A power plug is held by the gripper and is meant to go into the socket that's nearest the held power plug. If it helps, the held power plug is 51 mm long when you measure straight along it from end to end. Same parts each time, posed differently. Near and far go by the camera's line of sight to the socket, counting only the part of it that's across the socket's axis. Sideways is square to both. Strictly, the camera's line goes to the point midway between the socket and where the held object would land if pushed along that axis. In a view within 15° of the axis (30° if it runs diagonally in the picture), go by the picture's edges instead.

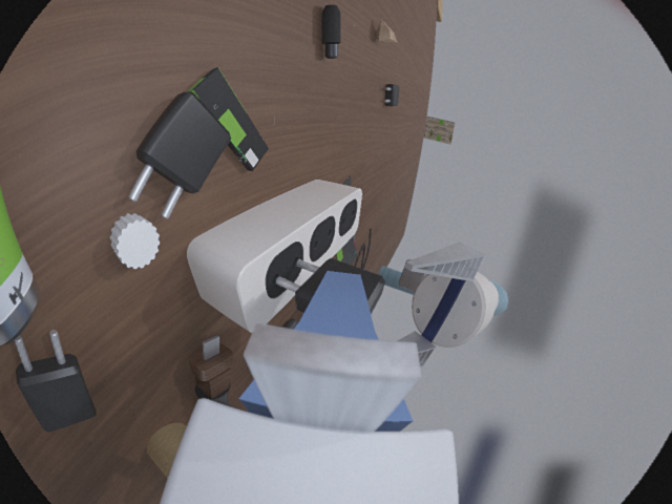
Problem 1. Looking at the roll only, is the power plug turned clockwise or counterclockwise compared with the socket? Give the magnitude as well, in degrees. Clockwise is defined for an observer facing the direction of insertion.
0°
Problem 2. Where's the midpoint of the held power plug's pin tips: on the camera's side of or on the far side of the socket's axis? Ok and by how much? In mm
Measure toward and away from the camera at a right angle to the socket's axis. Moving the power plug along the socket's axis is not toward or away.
0 mm

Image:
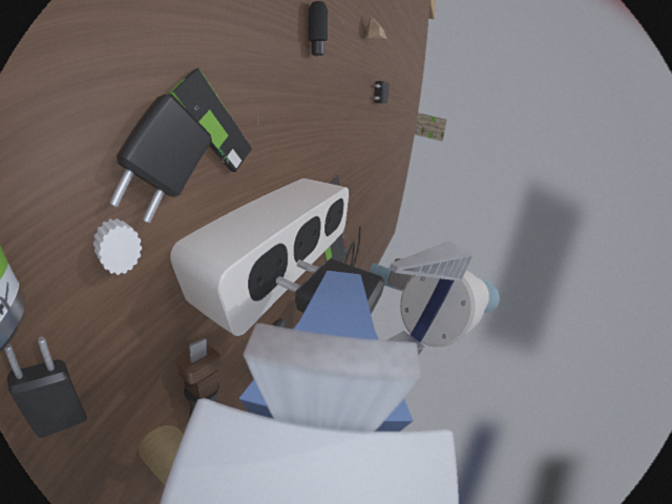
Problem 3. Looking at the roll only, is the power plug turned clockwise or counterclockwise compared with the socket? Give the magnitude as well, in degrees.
clockwise, 1°
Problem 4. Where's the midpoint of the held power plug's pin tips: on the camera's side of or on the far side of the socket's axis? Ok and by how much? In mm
far side, 5 mm

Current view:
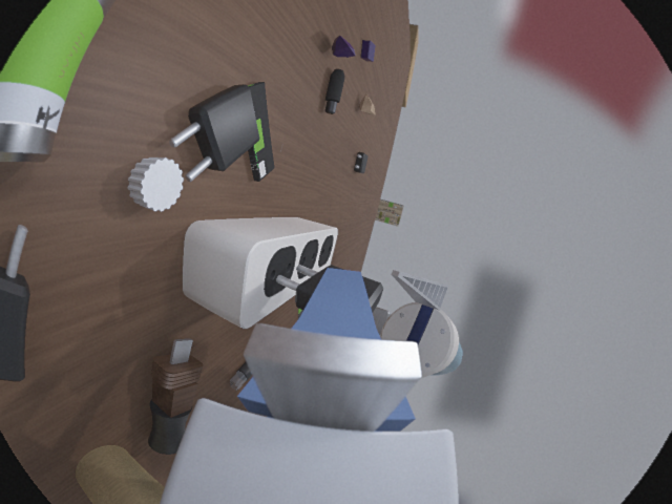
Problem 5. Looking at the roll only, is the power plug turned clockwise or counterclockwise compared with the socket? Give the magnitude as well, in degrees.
counterclockwise, 9°
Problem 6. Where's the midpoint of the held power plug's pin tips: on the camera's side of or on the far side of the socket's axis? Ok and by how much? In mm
0 mm

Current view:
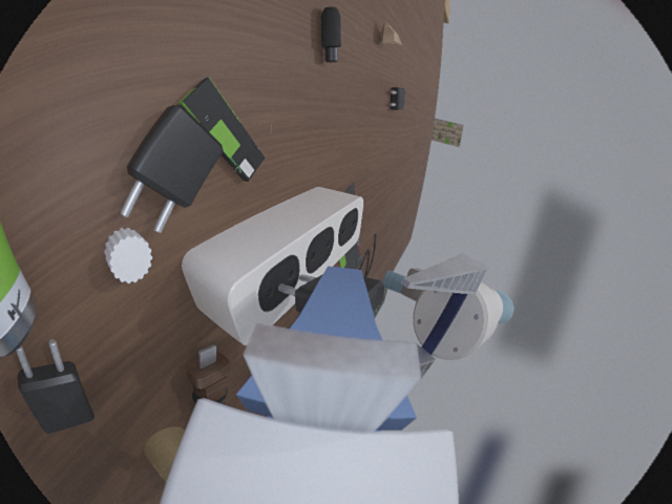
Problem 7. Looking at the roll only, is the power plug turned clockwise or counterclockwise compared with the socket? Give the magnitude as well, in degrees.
clockwise, 14°
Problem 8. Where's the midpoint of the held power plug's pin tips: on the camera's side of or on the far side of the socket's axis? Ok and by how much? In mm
far side, 8 mm
